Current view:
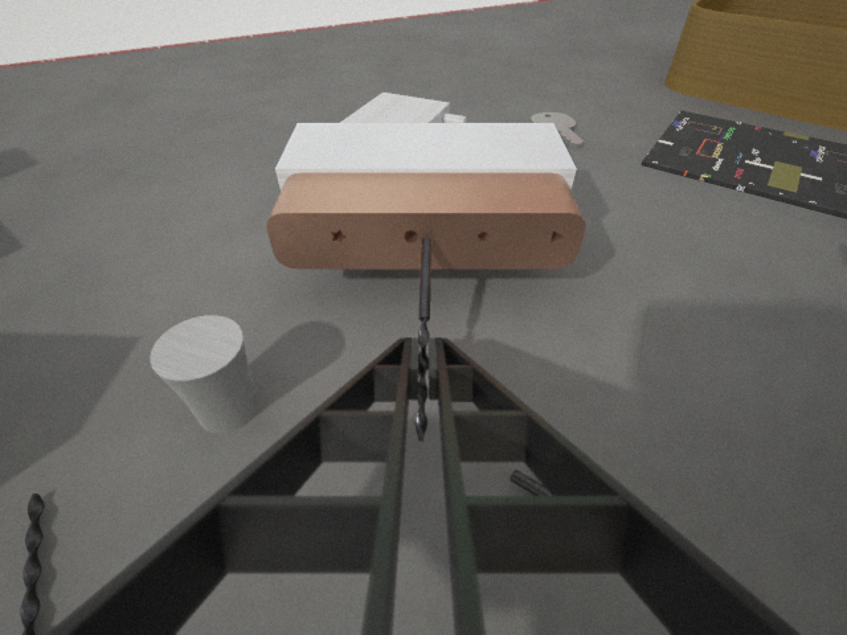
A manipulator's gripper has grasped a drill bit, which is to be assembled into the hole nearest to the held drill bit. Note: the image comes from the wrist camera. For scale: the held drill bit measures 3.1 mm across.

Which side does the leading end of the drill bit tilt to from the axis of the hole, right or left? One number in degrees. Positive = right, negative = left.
1

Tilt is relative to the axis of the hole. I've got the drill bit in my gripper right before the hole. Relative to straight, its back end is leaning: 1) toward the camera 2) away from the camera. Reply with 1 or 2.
2

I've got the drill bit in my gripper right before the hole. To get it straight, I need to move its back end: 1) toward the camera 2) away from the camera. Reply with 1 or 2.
1

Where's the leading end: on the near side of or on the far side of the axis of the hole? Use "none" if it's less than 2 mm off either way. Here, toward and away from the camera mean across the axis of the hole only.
none

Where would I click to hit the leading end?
[426, 239]

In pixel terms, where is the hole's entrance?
[411, 236]

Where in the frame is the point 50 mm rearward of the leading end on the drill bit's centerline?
[421, 407]

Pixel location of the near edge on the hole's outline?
[411, 230]

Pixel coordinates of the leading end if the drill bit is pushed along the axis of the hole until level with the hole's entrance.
[426, 237]

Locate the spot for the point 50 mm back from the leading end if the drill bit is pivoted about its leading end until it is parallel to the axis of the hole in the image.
[427, 373]

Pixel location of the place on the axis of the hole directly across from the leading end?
[410, 238]
